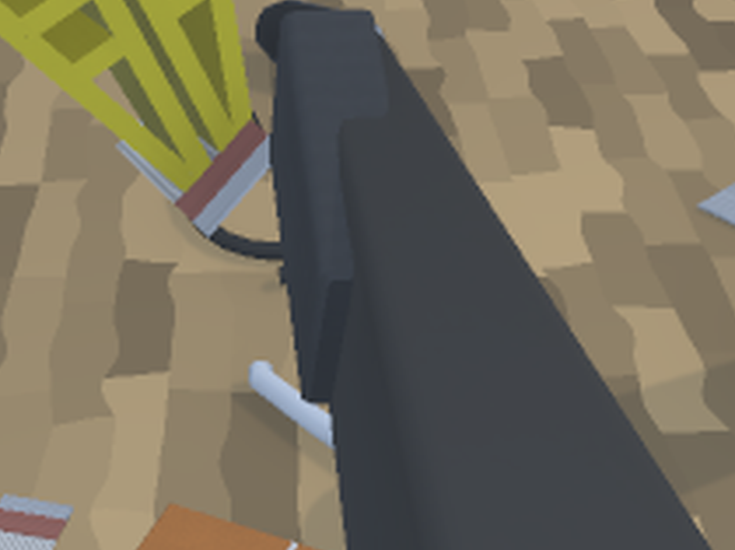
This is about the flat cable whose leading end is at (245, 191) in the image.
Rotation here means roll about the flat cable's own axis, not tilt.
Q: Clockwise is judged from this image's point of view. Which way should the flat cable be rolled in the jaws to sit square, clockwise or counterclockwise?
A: Clockwise
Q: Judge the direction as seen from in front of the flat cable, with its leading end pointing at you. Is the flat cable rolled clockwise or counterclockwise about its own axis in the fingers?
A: Counterclockwise
